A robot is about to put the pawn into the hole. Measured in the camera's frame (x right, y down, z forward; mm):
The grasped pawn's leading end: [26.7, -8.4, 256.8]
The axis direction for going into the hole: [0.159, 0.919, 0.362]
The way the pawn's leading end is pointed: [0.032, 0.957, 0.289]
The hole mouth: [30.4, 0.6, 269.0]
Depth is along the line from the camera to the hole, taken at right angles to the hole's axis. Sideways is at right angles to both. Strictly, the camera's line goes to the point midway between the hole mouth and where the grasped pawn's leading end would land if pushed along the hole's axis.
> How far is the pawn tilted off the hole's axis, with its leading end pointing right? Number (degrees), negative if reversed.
-7

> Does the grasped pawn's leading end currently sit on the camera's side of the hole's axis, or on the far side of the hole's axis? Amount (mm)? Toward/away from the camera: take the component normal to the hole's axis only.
8 mm to the camera's side

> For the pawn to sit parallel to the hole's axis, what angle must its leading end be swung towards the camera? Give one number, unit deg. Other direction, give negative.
-5

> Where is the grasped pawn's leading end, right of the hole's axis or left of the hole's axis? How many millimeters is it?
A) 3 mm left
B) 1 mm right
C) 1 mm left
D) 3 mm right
C
